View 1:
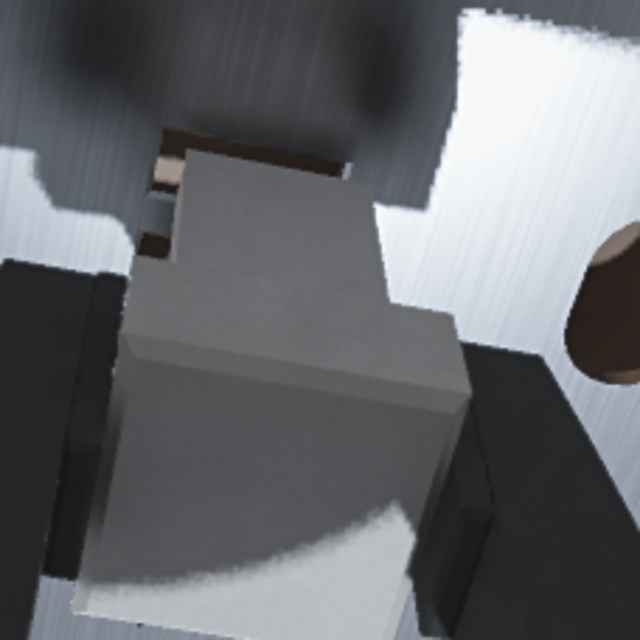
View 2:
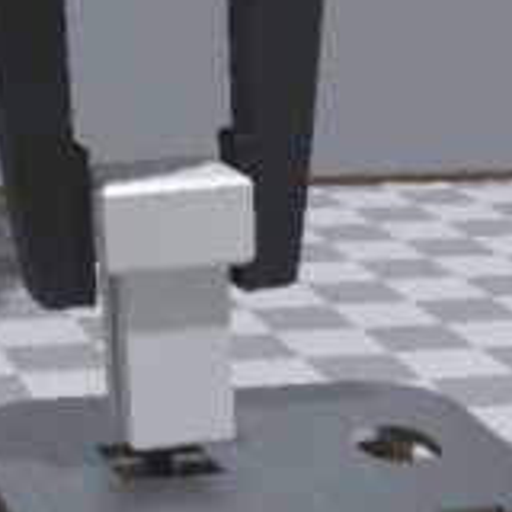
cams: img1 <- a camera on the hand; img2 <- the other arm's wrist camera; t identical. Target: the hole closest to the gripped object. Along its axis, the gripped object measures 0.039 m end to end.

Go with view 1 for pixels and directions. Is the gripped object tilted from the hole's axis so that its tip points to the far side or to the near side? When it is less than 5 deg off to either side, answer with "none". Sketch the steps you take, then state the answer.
If it were straight, the gripped object would be seen about 29° from end-on
It's seen about 26° from end-on
Its tail end leans 29 - 26 = 3° to the near side, so its tip points to the far side
Answer: none

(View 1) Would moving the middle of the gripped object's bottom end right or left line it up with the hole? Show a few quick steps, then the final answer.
Tip at (260, 245), hole at (236, 230)
Gap along the axis ≈ 3.7 mm
Pushed straight in, it lands at (258, 225)
Its miss has a component of 22.9 px right
Scale that way ≈ 11.67 px/mm
Offset = 22.9 / 11.67 = 2.0 mm
Answer: Left

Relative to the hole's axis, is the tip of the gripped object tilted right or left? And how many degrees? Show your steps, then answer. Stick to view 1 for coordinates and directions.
Tip at (260, 245)
30 mm back along its center line: (262, 439)
If it were straight, that would be at (280, 457)
The difference has a component of 16.5 px left
At about 14.76 px/mm, that's 16.5 / 14.76 = 1.1 mm
Its tail end leans asin(1.1 / 30) = 2° that way, so its tip points right
Answer: Right, 2 deg

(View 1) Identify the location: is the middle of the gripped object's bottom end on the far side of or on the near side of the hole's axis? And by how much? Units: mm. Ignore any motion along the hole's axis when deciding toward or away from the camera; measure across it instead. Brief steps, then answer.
View 1: tip at (260, 245), hole at (236, 230)
View 2: tip at (170, 432), hole at (160, 459)
Let g be the gap along the axis, d the offset away from view 1's camera, and s the offset to the right in view 1
s ≈ 2.0 mm
In view 1 it looks 1.4 mm out along the axis: 0.47 g + 0.88 d - 0.01 s = 1.4
In view 2 it looks 3.9 mm out along the axis: 0.95 g - 0.28 d + 0.17 s = 3.9
Solving: g = 3.6 mm, d = -0.3 mm
Answer: Near side, 0.3 mm
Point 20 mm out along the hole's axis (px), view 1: (244, 355)
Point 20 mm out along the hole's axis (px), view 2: (161, 328)
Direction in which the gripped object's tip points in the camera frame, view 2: [0.03, 0.94, 0.34]
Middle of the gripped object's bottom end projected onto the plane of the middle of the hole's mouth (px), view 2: (170, 456)

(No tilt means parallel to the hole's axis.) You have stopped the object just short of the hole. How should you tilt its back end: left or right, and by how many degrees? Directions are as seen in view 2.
Right, 3°

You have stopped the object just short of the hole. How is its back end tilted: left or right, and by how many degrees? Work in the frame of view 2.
Left, 3°

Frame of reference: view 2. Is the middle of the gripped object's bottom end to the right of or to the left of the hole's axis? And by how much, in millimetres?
Right, 1.5 mm

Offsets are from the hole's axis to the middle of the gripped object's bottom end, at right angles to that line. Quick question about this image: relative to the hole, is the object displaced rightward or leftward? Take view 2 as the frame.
It's displaced rightward.
